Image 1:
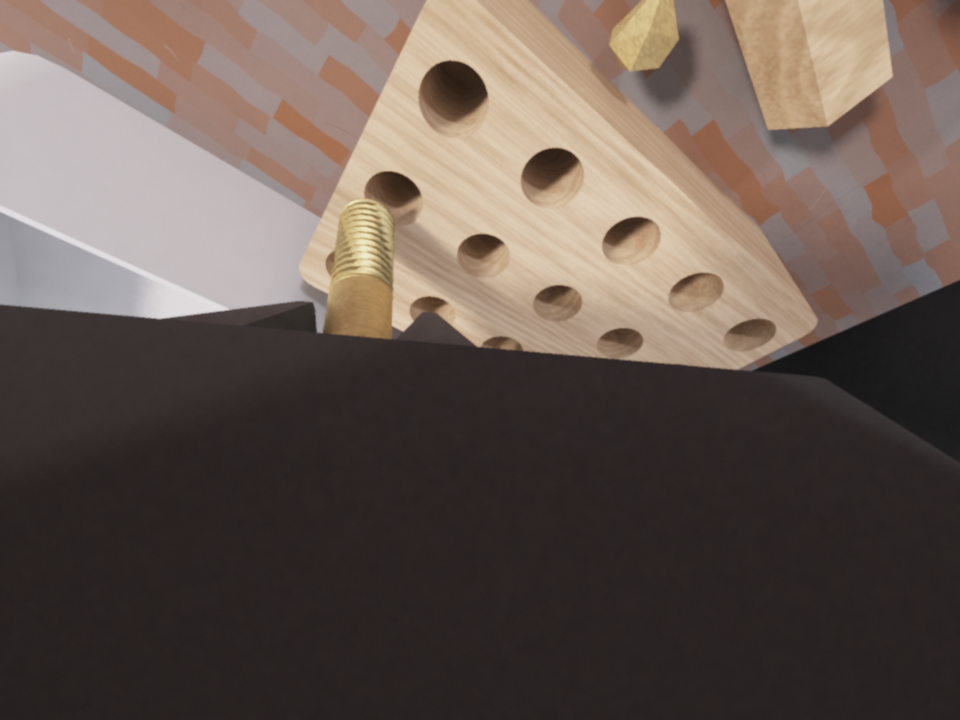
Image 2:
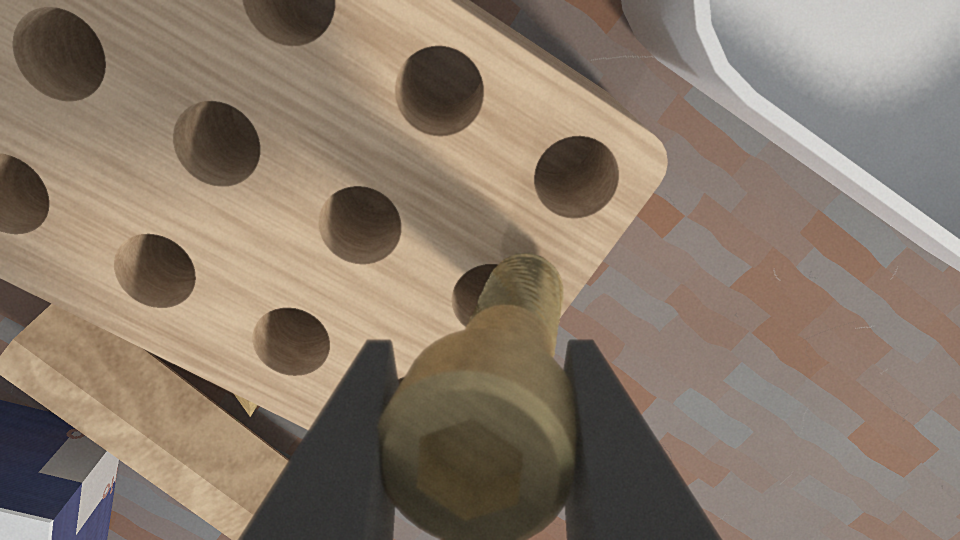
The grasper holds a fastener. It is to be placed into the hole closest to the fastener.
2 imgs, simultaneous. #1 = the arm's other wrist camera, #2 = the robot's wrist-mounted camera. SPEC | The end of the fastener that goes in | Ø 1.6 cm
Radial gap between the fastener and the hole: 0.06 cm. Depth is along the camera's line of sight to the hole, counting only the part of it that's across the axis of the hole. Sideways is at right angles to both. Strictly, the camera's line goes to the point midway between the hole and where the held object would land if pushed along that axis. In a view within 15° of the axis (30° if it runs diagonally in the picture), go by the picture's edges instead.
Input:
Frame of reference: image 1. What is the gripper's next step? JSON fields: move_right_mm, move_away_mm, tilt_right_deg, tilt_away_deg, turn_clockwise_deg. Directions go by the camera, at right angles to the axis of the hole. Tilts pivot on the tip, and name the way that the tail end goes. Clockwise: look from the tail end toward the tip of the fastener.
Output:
{"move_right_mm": 4.4, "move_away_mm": -7.4, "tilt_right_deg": -11, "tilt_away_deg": 0, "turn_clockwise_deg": 0}

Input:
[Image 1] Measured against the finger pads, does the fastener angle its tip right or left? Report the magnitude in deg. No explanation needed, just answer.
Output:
left, 9.4°

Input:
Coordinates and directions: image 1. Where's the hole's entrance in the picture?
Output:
(393, 199)

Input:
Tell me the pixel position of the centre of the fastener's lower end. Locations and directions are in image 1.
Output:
(368, 220)

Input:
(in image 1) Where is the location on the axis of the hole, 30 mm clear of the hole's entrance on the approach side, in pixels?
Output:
(369, 263)

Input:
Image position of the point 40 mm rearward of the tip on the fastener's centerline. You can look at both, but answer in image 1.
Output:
(358, 326)

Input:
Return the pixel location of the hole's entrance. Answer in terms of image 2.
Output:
(491, 300)

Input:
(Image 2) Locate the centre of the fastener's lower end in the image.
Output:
(526, 288)

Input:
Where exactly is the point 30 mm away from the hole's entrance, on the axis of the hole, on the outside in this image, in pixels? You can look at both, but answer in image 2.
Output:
(493, 372)

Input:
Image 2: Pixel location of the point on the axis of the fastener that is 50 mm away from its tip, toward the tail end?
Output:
(490, 403)

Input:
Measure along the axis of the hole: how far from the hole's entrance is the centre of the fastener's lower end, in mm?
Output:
4.4 mm

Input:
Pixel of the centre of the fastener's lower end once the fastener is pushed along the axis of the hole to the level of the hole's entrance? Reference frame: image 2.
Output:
(524, 279)

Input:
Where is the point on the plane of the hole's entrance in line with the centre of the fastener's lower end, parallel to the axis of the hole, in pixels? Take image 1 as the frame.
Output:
(371, 212)

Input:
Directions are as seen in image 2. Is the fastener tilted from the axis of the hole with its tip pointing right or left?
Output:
right

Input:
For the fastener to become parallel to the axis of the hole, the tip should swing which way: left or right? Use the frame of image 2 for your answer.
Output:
left
